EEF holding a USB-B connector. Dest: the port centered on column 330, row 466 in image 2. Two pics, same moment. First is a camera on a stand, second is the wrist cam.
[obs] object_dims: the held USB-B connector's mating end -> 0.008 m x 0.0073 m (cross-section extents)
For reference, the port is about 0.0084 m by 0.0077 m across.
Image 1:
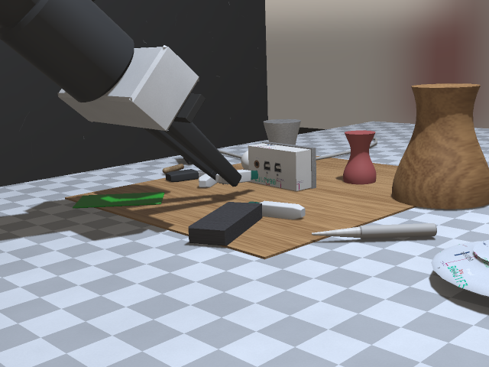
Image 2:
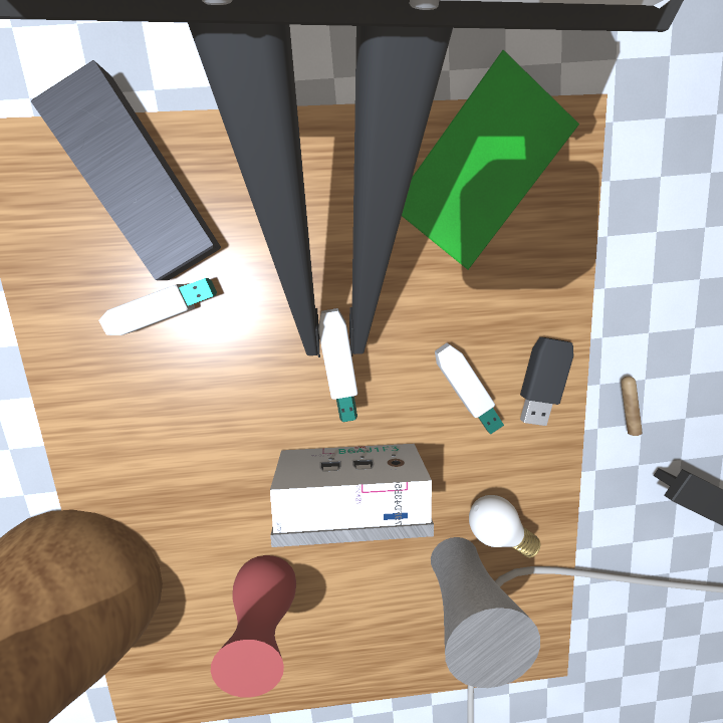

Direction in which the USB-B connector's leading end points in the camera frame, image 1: [0.66, -0.09, 0.74]
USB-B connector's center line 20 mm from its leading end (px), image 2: (341, 376)
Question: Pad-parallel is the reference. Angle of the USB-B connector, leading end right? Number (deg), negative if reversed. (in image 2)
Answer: 8
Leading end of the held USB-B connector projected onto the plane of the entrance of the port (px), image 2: (350, 460)
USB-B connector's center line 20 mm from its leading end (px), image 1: (240, 176)
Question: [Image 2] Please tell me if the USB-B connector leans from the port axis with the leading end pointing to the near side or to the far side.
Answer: Far side
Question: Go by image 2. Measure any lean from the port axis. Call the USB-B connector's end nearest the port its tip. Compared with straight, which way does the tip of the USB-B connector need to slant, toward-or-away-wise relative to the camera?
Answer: Toward the camera
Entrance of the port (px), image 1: (277, 167)
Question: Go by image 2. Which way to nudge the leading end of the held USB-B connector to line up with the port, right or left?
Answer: Left
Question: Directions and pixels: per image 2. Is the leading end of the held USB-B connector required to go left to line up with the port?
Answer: Yes
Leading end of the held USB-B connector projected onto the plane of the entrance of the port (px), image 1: (271, 171)
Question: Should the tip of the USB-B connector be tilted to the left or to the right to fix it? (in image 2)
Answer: The tip should be tilted to the left.
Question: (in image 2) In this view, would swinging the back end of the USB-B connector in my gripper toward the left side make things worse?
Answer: Yes
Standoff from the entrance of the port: 20.7 mm
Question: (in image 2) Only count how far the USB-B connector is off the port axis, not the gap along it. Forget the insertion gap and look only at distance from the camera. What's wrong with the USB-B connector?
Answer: Too far from the camera.
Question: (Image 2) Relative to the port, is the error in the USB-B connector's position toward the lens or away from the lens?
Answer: Away from the lens
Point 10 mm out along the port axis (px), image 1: (269, 169)
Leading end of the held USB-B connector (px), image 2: (348, 417)
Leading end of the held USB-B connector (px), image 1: (255, 174)
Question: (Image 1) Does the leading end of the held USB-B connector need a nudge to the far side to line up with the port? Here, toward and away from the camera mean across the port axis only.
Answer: No
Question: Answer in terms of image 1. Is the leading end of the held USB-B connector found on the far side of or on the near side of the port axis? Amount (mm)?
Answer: 9.7 mm to the far side
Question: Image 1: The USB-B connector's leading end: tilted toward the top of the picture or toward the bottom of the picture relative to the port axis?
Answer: Down
